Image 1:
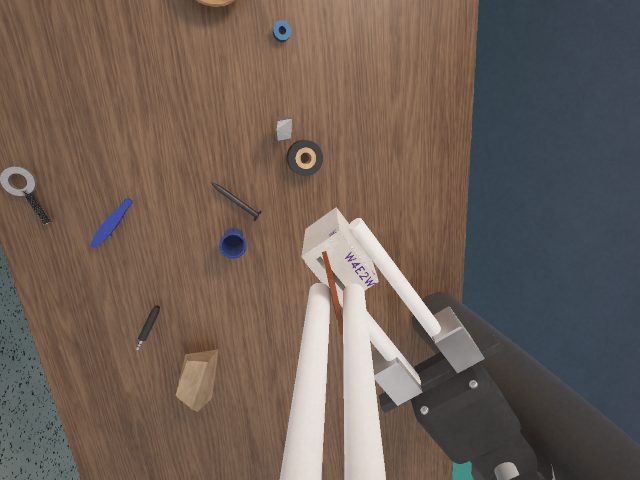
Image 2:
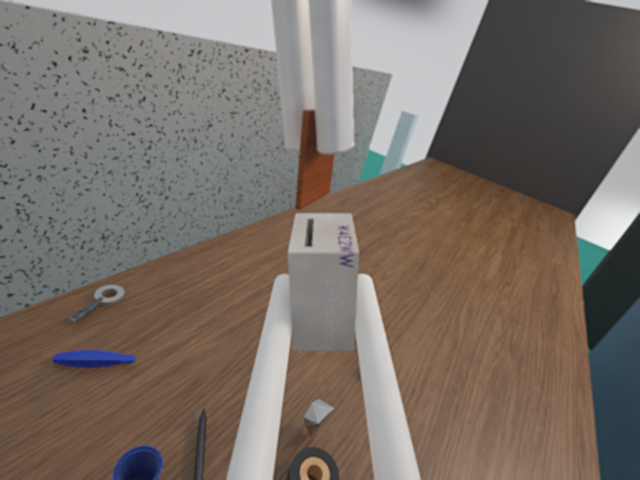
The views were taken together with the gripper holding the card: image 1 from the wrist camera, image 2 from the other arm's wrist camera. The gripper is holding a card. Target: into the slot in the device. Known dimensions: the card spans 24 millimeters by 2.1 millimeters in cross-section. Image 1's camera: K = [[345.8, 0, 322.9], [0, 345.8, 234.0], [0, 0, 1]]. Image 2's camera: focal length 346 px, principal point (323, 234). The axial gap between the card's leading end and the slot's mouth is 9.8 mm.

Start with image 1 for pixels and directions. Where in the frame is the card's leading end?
(328, 274)
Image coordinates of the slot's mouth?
(333, 275)
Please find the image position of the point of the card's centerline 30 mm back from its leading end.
(336, 305)
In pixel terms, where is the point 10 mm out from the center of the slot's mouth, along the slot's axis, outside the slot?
(333, 285)
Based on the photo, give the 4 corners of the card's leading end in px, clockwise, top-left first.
(321, 251), (326, 250), (335, 297), (331, 298)
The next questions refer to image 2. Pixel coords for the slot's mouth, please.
(309, 231)
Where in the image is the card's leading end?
(313, 200)
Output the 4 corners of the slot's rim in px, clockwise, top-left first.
(307, 218), (314, 218), (312, 246), (304, 246)
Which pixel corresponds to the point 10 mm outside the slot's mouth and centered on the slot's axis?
(309, 205)
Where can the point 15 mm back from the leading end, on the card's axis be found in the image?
(317, 160)
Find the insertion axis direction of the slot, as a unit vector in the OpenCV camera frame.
[0.00, 0.90, 0.43]
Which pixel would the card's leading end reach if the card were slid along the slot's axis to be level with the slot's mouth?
(313, 225)
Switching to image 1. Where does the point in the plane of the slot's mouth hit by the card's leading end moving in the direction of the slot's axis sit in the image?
(328, 265)
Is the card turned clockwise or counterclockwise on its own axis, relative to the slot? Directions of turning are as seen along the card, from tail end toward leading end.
clockwise
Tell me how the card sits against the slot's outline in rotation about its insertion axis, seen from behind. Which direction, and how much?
Clockwise, 26 degrees
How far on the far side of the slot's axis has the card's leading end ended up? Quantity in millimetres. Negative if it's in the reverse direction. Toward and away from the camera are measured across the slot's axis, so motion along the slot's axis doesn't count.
-5.5
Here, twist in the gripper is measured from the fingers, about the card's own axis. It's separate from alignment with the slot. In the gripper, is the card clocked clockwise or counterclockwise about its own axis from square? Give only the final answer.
counterclockwise
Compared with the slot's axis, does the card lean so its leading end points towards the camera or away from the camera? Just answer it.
away
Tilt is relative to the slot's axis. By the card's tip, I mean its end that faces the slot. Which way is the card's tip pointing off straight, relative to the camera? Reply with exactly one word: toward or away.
away
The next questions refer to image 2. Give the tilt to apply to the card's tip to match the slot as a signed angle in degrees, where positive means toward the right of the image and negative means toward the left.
+6°
